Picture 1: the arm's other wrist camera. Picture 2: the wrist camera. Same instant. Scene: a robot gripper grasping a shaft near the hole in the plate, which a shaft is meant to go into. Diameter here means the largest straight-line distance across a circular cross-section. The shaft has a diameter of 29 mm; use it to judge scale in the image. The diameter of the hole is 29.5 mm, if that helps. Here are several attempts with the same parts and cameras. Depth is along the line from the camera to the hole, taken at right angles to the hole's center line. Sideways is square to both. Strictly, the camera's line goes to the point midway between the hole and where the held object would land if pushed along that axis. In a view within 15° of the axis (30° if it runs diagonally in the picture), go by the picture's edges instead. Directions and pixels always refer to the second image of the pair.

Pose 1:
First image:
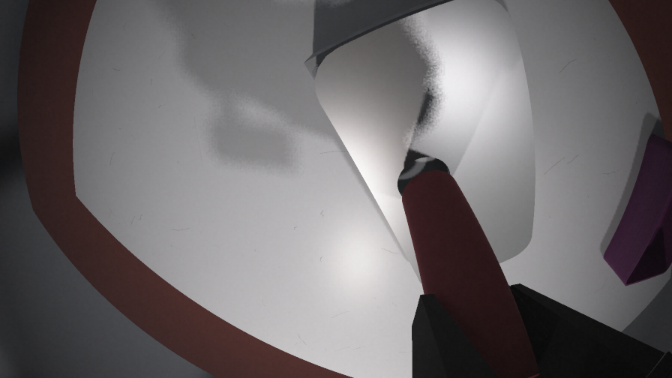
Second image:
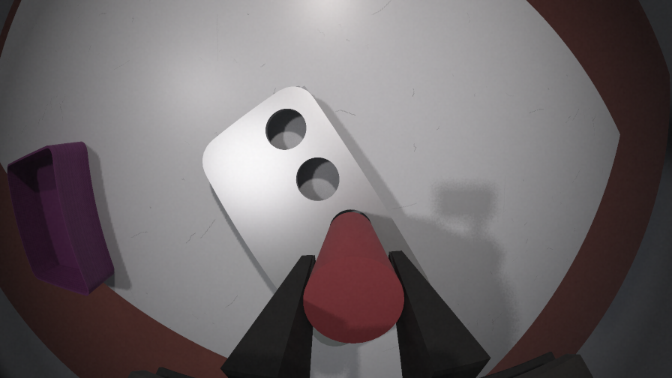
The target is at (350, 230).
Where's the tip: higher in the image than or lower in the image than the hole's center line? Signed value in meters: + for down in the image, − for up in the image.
0.0000
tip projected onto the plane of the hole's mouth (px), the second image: (350, 230)
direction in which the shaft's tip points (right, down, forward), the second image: [0.05, -0.04, 1.00]

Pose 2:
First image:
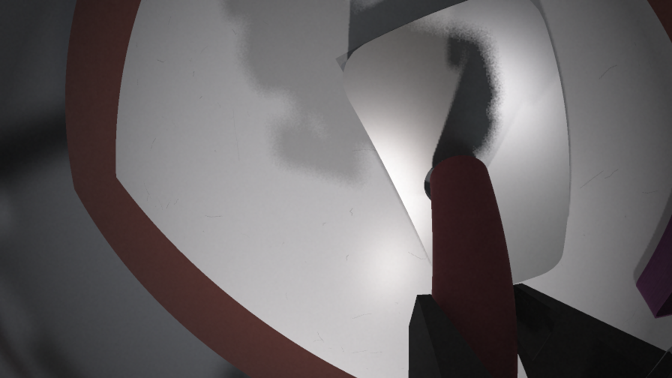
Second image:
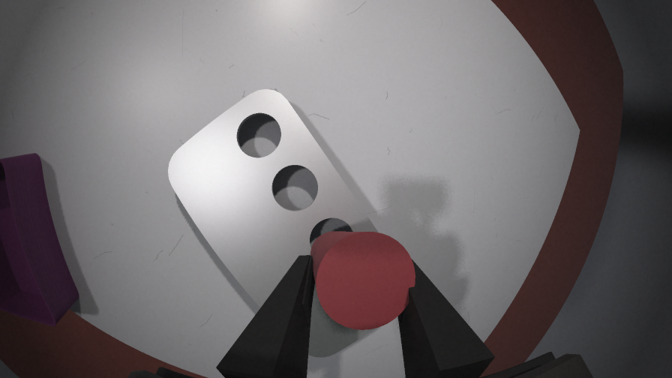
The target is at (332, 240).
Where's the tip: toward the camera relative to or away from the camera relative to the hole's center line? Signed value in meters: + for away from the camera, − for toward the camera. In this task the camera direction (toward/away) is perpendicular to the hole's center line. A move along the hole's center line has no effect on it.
0.0068
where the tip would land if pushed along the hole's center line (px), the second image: (332, 250)
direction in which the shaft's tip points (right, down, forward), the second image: [-0.12, 0.16, 0.98]

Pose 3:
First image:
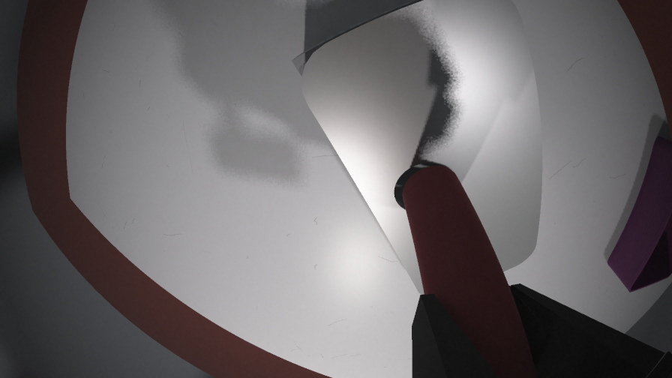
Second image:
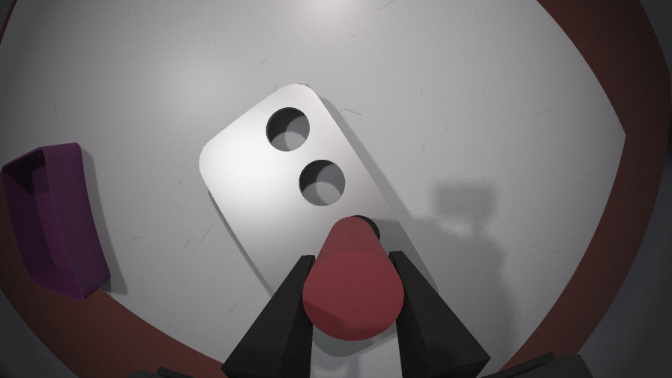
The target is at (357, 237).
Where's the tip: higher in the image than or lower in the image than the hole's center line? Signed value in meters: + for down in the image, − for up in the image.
0.0004
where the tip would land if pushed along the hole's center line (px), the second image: (351, 238)
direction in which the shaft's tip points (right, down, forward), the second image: [0.06, 0.01, 1.00]

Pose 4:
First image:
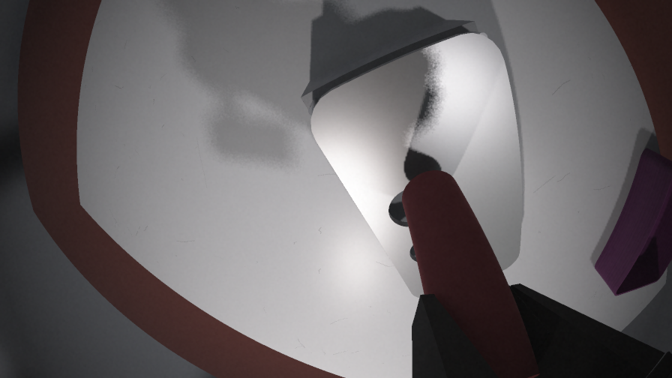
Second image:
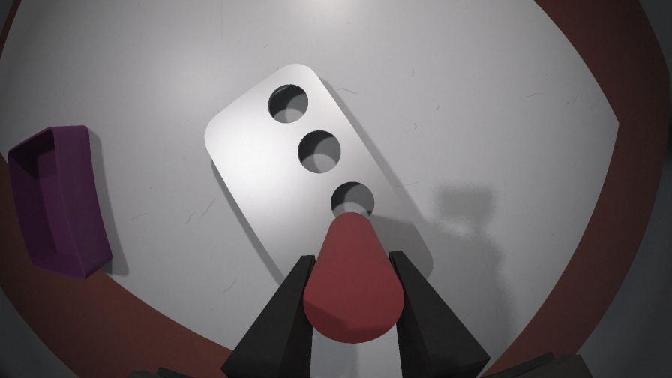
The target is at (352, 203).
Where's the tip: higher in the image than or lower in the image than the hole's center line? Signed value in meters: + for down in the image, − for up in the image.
0.0186
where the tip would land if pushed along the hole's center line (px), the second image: (350, 230)
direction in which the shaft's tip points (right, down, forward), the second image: [0.05, -0.04, 1.00]

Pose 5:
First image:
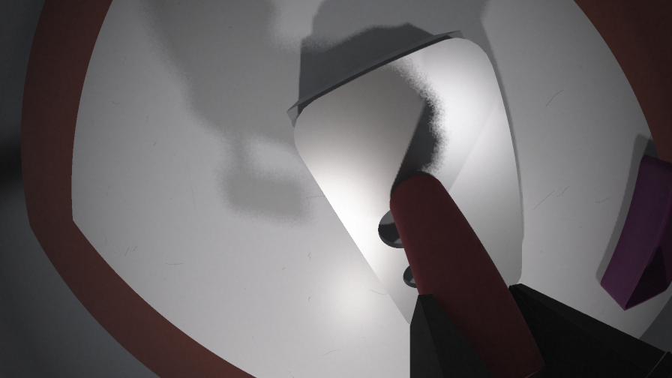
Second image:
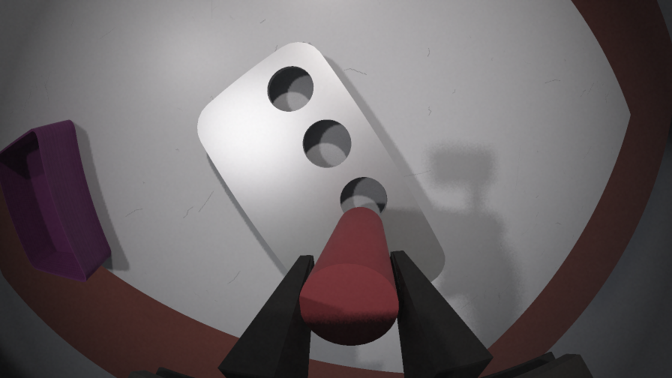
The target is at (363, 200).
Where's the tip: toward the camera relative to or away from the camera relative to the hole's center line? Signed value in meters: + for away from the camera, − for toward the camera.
0.0174
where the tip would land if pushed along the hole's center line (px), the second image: (360, 228)
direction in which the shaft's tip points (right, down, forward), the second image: [0.13, -0.10, 0.99]

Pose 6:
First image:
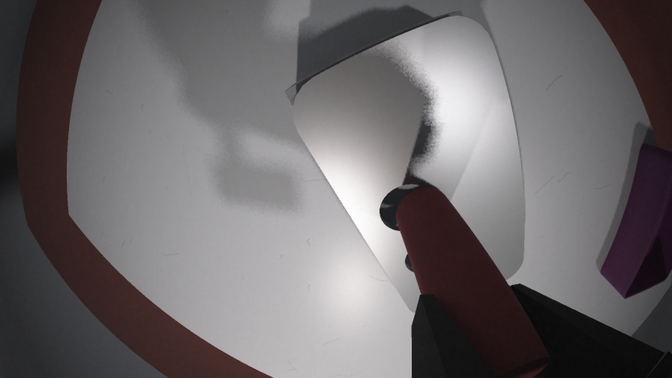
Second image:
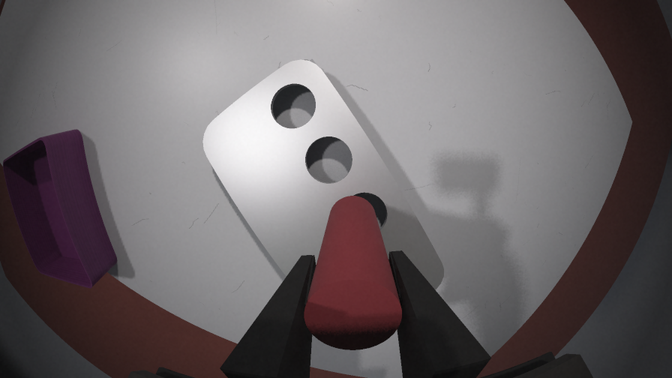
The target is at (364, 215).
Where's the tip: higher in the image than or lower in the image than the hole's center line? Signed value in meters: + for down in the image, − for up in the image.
0.0009
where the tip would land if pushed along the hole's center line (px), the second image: (352, 216)
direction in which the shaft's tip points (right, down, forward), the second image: [0.06, -0.22, 0.97]
